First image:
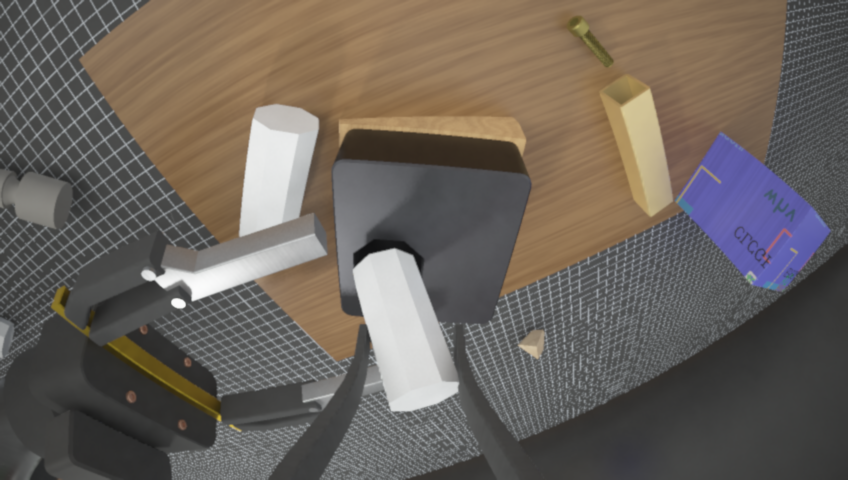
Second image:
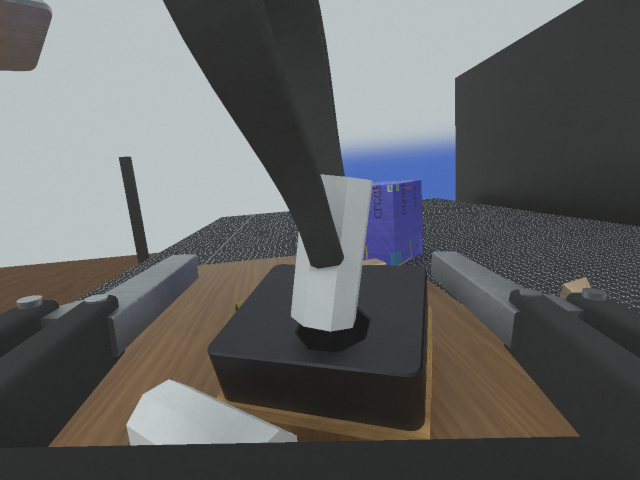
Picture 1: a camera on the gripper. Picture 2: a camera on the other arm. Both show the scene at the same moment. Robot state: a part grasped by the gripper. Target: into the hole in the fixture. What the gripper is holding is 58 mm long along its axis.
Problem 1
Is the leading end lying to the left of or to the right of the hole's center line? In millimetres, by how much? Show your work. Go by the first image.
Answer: Leading end at (383, 270), hole at (388, 266)
Gap along the axis ≈ 5.2 mm
Pushed straight in, it lands at (384, 261)
Its miss has a component of 4.0 px to the left
Scale that way ≈ 2.3 px/mm
Offset = 4.0 / 2.3 = 1.7 mm
So: 1.7 mm left

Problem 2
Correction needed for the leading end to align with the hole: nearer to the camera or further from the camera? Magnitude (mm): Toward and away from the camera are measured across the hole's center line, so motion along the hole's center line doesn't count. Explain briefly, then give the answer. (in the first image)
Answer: The first image: leading end at (383, 270), hole at (388, 266)
The second image: leading end at (323, 317), hole at (333, 325)
Let g be the gap along the axis, d the offset away from the first image's camera, and s the offset to the right in the first image
s ≈ -1.8 mm
In the first image it looks 1.6 mm out along the axis: 0.7 g + 0.72 d + 0.01 s = 1.6
In the second image it looks 3.8 mm out along the axis: 0.79 g - 0.26 d + 0.56 s = 3.8
Solving: g = 5.2 mm, d = -2.8 mm
So: 2.8 mm further

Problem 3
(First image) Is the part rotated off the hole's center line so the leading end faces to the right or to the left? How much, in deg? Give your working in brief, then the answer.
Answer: Leading end at (383, 270)
50 mm back along its center line: (418, 377)
If it were straight, that would be at (372, 371)
The difference has a component of 48.1 px to the right
At about 2.84 px/mm, that's 48.1 / 2.84 = 16.9 mm
Its back end leans asin(16.9 / 50) = 20° that way, so its leading end points to the left
So: 20° left

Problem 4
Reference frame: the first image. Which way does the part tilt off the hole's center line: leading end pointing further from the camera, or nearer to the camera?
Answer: Nearer
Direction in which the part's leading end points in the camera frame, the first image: [-0.30, -0.74, 0.59]
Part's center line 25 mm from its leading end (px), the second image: (330, 259)
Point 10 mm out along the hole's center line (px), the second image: (329, 306)
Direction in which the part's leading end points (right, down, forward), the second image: [-0.10, 0.98, 0.15]
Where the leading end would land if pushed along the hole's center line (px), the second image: (325, 327)
